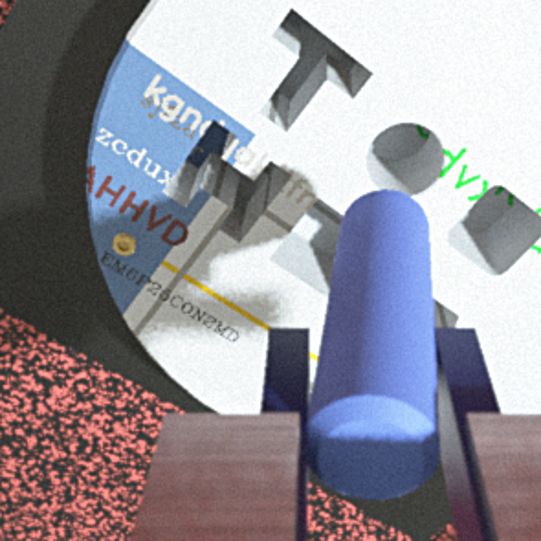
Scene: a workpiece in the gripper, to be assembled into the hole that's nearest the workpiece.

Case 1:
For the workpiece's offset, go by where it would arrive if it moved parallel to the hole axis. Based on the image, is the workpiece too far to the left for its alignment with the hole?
Yes
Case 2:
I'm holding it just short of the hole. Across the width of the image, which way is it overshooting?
To the left.
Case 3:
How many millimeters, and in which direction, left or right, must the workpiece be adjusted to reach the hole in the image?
6.5 mm, right
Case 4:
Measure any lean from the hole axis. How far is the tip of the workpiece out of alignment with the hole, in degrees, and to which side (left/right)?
5.3 degrees, right
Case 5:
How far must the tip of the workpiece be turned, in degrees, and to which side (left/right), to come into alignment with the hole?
5.3 degrees, left
